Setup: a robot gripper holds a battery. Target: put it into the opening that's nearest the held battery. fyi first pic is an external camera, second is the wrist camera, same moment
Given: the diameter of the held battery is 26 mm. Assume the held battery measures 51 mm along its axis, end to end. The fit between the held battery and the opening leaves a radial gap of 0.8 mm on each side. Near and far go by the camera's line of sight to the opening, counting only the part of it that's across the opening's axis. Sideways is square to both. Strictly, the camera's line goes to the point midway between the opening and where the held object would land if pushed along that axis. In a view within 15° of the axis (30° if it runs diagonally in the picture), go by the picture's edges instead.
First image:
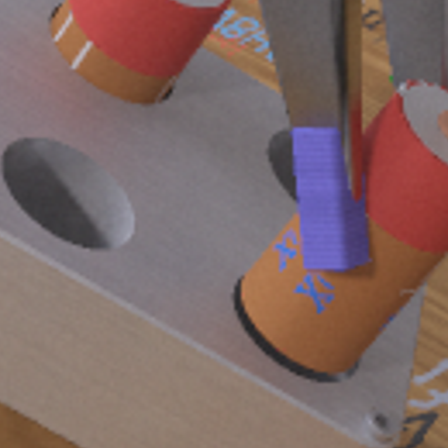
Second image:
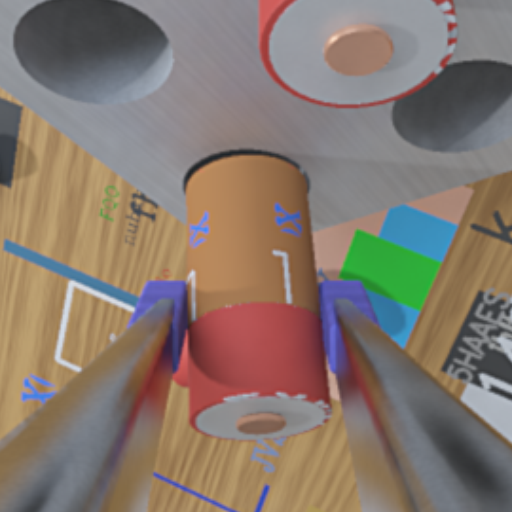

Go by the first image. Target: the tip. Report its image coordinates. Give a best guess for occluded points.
(298, 321)
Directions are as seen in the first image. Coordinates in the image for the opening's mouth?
(297, 326)
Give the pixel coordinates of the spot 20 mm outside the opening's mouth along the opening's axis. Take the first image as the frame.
(355, 253)
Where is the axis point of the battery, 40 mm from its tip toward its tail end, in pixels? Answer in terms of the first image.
(424, 172)
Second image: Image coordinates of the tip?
(246, 189)
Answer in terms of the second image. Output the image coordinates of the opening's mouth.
(246, 187)
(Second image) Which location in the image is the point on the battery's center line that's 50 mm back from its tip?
(260, 420)
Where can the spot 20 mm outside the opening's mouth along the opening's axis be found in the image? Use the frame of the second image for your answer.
(245, 269)
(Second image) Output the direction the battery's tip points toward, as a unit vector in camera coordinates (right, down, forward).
[-0.06, -0.82, 0.57]
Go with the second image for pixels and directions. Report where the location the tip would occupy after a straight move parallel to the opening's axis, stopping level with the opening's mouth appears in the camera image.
(246, 186)
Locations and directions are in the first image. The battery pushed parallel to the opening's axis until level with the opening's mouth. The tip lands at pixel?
(295, 324)
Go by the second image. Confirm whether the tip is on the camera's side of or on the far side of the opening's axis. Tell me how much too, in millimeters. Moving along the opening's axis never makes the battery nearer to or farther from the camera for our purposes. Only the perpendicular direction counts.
0 mm
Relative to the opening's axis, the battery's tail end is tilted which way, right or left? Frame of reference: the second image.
Right
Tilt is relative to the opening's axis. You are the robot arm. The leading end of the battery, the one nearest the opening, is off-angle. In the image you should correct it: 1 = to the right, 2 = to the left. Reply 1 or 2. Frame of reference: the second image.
1
